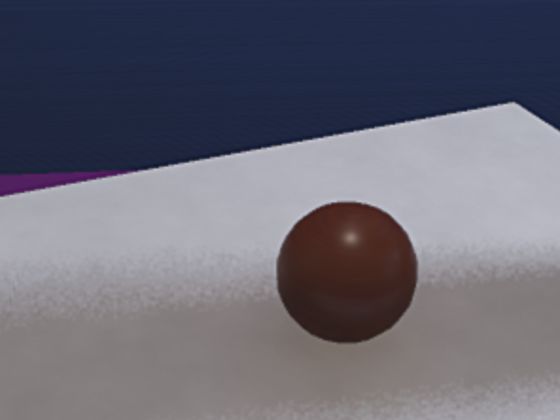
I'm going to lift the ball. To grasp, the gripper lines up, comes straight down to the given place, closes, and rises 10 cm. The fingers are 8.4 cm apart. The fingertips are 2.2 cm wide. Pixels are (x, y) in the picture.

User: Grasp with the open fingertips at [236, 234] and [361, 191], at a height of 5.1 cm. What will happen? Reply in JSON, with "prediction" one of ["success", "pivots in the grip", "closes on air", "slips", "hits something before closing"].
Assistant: {"prediction": "slips"}
